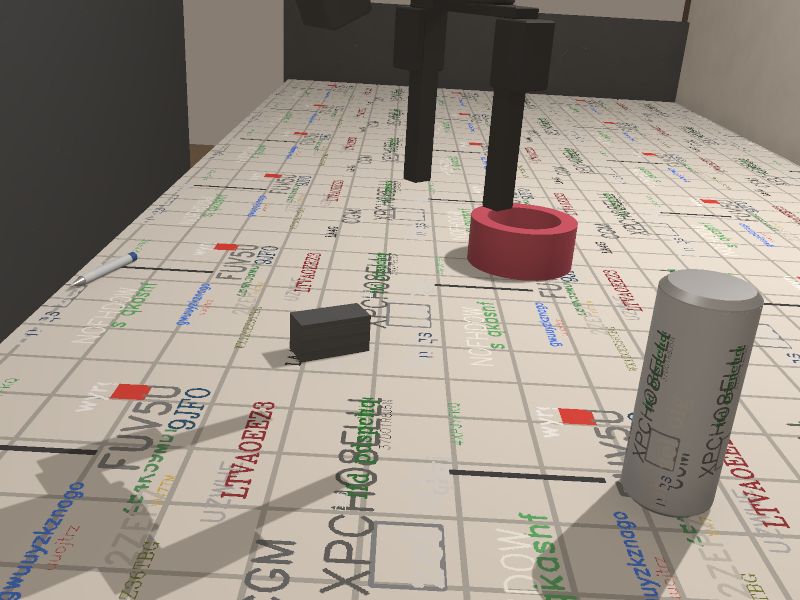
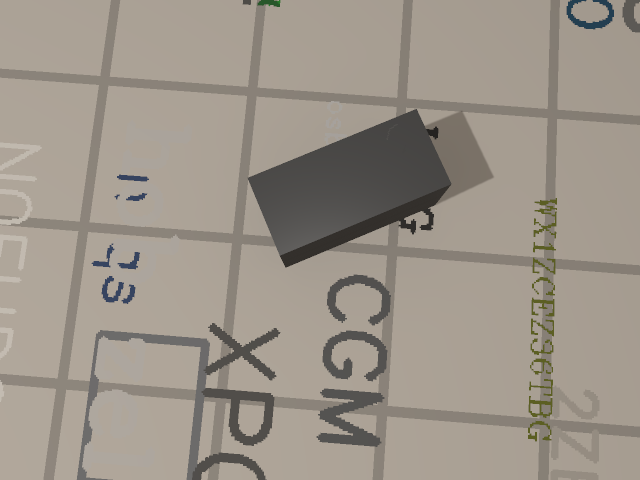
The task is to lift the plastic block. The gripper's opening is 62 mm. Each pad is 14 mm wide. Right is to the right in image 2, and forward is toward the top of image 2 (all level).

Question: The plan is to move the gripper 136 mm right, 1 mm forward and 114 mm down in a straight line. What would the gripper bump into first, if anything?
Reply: Nothing
